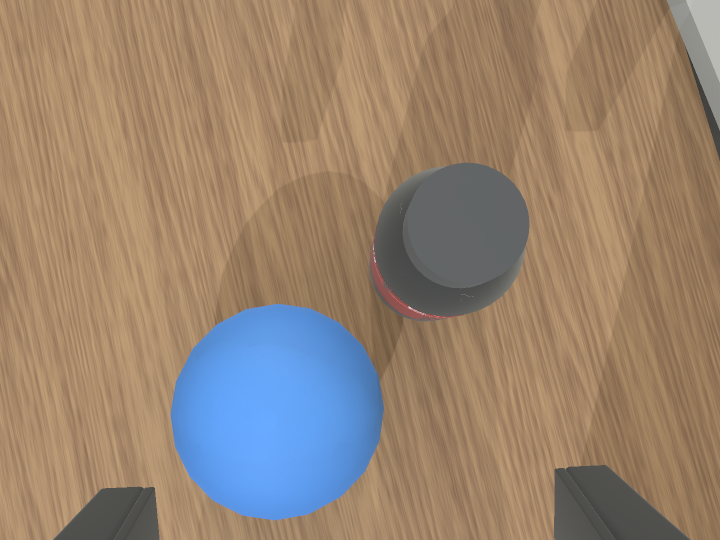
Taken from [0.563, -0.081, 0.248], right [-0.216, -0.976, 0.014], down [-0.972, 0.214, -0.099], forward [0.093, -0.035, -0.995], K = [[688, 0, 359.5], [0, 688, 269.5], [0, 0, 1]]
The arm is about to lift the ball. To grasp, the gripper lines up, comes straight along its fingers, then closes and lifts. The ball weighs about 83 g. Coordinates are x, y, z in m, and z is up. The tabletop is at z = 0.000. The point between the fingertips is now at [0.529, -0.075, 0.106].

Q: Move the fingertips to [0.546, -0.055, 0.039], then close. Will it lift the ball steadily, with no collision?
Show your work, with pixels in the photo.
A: Open fingertips: [146, 419] and [411, 407]
Their height above the table: 0.039 m
Way in: clear.
The fingers overlap it by 0.025 m from their tips.
Width at the pads: 0.061 m
Once gripped, the pads press on it about 10° from head-on.
Weight: about 83 g
Center of mass: [278, 408]
The pads can hold that.
Answer: Yes

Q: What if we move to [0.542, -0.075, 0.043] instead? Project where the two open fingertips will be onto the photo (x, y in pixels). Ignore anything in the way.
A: [209, 417] and [479, 405]

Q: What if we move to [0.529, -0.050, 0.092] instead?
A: [66, 529] and [426, 512]

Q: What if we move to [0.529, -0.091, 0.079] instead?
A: [259, 475] and [587, 460]
